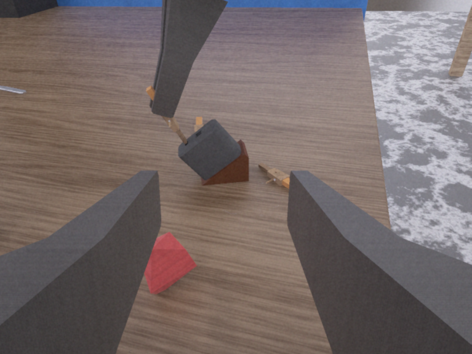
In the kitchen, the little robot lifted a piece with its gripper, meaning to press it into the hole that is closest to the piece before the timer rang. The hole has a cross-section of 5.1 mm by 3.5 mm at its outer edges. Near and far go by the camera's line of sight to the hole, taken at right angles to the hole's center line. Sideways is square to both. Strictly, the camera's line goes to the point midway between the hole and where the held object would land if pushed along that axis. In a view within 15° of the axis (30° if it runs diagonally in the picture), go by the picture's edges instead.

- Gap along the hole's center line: 0.4 mm
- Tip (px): [186, 142]

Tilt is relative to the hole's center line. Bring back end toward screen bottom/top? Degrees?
Toward screen bottom, 11°

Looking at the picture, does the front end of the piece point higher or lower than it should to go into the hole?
lower

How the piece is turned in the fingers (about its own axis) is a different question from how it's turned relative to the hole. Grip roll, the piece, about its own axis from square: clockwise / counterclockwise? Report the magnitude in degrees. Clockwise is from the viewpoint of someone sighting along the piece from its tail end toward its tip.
Can't tell exactly from this view: somewhere between 30 degrees clockwise and 54 degrees counterclockwise. A closer look or another angle would help.
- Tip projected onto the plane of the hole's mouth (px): [186, 142]
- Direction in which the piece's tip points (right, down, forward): [0.46, 0.69, 0.57]
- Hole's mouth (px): [186, 143]

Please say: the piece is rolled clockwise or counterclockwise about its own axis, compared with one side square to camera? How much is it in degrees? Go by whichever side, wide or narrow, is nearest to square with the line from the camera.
Unclear from this view: somewhere between 53 degrees clockwise and 31 degrees counterclockwise. I'd look again from closer, or from another side.

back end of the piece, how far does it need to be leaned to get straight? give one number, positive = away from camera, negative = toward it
+4°

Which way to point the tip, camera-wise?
Toward the camera.

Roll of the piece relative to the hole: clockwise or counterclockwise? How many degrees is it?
Can't tell exactly from this view: probably between 71 degrees clockwise and 13 degrees counterclockwise. A closer look or another angle would help.
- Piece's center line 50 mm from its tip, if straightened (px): [141, 100]
